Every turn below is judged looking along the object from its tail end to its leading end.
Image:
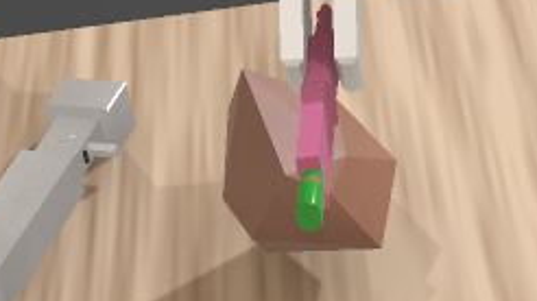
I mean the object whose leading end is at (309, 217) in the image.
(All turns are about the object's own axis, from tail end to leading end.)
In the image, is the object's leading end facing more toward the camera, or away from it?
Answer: Toward

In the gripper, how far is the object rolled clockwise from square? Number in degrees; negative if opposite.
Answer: 6
